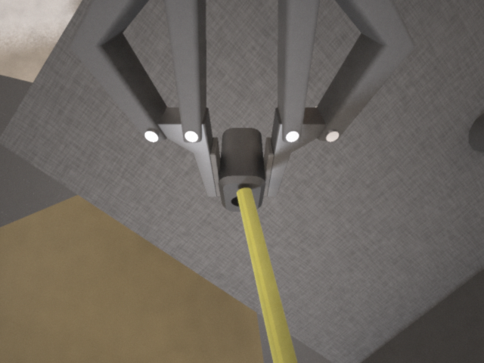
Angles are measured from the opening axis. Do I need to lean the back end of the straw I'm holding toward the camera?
Yes.
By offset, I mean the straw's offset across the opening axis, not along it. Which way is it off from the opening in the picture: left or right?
Right
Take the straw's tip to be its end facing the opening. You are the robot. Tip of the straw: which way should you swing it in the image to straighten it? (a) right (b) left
a
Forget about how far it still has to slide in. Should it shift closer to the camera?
No
